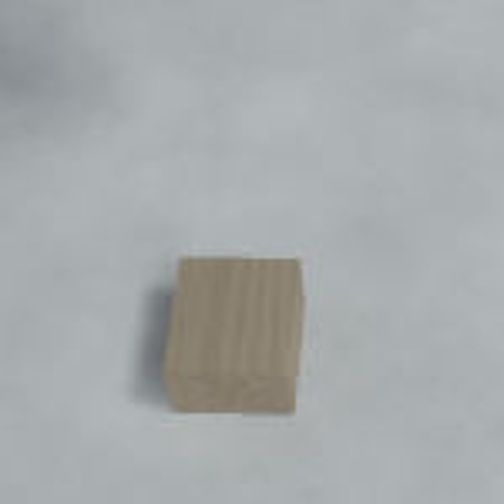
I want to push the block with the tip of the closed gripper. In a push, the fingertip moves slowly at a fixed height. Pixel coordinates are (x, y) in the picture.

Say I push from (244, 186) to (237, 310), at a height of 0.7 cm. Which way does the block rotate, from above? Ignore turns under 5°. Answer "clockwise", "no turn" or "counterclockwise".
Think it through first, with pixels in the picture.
In the picture, it goes mostly down.
The center of mass is at (236, 335).
The push's line passes through the center of mass.
Pushing down, through the center of mass, slides it with almost no turn.
Answer: no turn
